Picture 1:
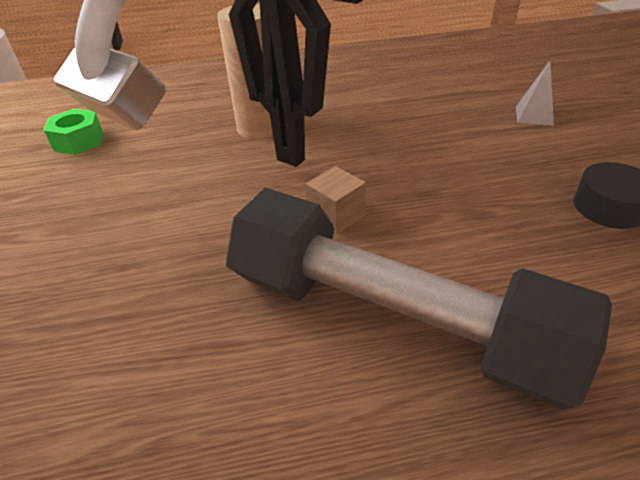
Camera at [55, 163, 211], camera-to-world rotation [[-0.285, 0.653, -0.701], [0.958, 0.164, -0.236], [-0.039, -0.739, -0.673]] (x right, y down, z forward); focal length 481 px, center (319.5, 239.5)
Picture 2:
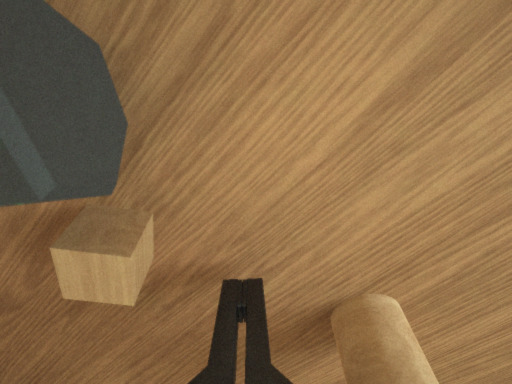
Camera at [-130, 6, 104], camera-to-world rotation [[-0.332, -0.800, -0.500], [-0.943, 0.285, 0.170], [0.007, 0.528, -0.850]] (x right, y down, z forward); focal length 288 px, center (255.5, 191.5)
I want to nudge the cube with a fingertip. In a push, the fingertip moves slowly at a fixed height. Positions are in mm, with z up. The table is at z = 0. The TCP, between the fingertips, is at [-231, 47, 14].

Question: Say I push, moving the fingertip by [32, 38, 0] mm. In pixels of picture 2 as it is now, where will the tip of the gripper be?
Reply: [135, 260]

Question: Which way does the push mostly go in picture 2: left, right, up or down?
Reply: left

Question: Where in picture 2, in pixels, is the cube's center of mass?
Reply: [110, 253]

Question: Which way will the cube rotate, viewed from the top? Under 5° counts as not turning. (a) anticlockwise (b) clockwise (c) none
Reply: c
